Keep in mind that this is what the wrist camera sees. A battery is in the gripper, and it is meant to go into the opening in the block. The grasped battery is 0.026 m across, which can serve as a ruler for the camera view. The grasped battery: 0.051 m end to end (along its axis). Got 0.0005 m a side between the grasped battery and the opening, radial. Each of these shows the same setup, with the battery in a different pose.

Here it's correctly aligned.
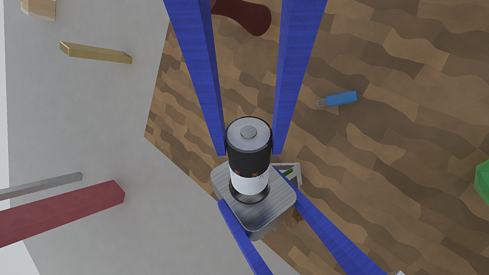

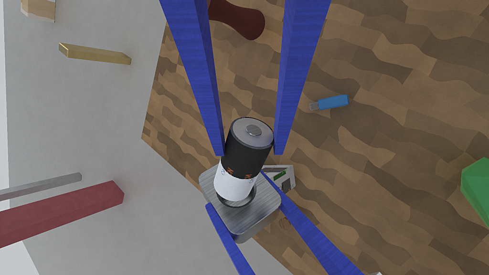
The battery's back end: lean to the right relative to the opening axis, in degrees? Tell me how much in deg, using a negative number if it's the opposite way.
18
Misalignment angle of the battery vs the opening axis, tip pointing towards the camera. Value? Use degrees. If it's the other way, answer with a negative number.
7
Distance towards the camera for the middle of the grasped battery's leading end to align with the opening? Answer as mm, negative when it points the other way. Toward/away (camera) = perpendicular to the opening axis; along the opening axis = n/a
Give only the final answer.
-5.9
